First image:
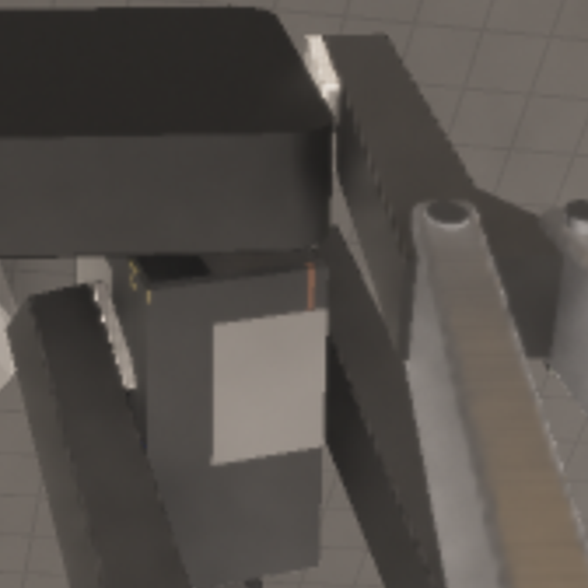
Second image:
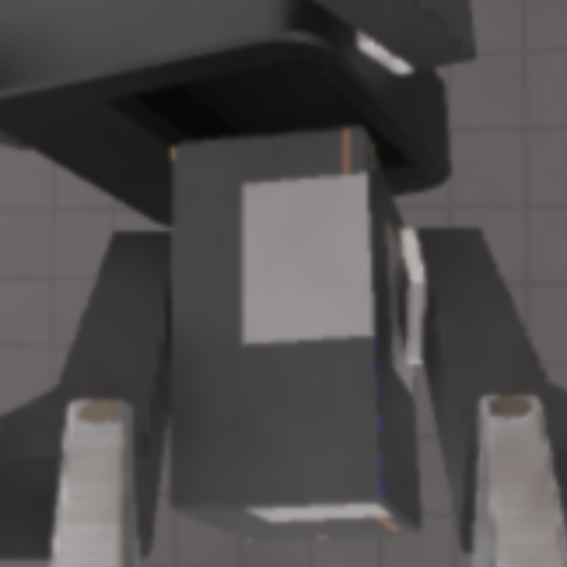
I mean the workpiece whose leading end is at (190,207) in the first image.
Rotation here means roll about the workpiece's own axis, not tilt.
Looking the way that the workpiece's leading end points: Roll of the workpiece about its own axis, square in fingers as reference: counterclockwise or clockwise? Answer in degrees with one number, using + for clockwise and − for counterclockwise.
-12
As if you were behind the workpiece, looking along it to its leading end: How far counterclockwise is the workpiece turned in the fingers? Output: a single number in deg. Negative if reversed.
12
